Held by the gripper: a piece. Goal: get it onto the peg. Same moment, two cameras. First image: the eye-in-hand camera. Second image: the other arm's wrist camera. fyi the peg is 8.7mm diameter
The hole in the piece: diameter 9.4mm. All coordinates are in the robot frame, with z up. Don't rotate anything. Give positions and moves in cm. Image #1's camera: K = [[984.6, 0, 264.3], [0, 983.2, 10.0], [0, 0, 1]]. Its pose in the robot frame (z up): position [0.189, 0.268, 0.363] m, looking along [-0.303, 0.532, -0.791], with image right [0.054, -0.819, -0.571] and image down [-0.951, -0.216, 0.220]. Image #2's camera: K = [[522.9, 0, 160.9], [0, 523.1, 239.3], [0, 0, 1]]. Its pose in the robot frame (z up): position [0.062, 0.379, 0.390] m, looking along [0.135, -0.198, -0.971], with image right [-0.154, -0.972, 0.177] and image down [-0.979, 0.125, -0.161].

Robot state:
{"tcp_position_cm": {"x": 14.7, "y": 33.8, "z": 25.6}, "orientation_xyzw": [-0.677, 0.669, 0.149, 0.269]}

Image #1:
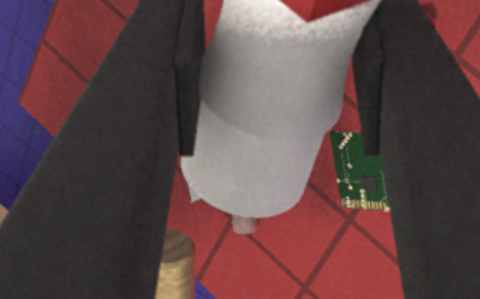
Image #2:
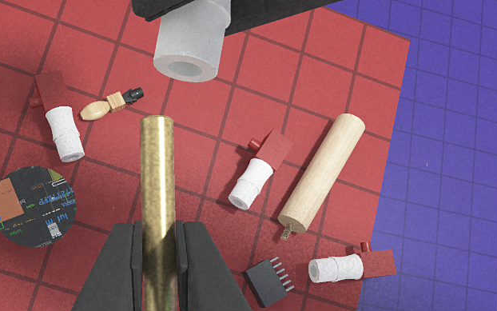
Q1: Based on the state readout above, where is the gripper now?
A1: {"x": 14.7, "y": 33.8, "z": 25.6}

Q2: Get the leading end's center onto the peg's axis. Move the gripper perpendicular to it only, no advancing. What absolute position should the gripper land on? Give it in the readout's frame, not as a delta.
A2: {"x": 14.7, "y": 34.7, "z": 26.2}
